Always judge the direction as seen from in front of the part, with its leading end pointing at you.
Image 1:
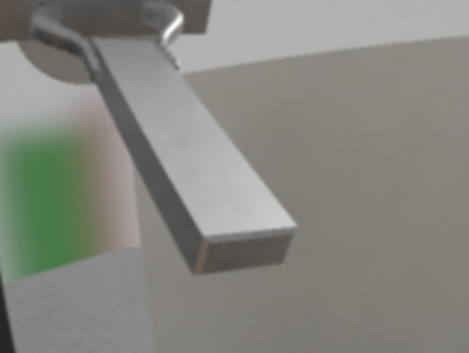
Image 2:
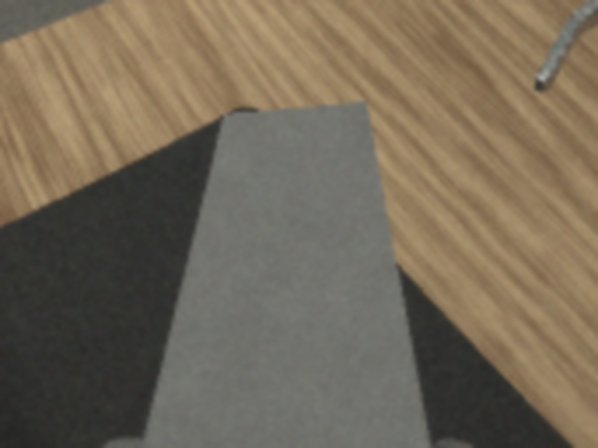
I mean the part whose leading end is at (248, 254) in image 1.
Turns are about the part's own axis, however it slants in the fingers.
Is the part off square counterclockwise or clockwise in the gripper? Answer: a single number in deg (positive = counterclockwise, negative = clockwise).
-5.5
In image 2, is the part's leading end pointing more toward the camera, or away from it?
Away
